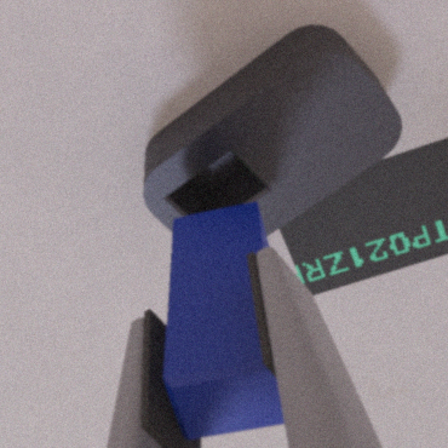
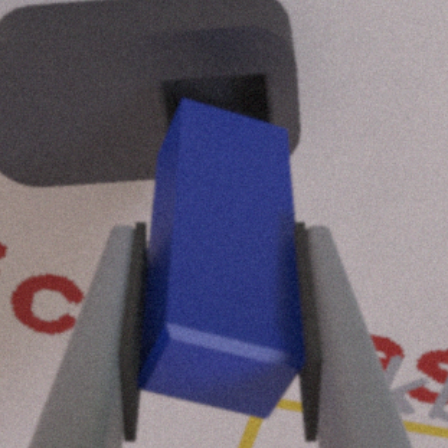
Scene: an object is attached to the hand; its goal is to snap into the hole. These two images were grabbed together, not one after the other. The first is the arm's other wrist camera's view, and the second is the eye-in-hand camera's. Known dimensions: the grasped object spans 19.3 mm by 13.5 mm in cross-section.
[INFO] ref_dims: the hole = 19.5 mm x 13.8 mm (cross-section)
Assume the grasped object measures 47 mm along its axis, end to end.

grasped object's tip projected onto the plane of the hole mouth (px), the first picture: (218, 201)
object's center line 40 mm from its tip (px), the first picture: (228, 371)
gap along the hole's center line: 11.2 mm
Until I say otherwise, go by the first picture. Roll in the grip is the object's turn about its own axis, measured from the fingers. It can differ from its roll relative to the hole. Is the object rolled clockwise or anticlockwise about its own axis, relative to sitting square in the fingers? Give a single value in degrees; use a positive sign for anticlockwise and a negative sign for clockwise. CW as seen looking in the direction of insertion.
-20
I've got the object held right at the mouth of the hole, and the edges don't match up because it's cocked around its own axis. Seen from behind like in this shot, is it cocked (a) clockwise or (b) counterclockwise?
a
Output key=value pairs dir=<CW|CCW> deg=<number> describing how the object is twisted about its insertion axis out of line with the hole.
dir=CW deg=26
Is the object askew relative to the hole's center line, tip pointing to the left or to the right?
right
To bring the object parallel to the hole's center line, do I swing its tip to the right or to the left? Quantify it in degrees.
left, 2°
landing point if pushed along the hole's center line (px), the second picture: (222, 102)
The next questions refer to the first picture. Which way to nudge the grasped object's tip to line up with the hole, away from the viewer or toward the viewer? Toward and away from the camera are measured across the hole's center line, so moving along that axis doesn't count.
toward
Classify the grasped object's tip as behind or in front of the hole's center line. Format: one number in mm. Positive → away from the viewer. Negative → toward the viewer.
+2.2
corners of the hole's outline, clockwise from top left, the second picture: (161, 84), (265, 76), (270, 137), (170, 144)
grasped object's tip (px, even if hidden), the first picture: (222, 232)
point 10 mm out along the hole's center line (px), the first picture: (220, 220)
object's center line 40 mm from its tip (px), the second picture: (220, 333)
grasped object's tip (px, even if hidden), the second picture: (221, 137)
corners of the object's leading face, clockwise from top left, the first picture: (179, 218), (253, 203), (264, 245), (192, 260)
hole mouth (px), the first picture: (217, 193)
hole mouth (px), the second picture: (216, 110)
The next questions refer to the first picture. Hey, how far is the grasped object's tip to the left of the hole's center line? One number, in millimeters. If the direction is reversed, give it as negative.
-0.1
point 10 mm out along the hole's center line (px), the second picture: (216, 142)
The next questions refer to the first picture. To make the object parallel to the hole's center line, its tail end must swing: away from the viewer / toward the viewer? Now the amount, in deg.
away, 4°
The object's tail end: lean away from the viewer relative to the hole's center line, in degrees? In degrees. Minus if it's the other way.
-4
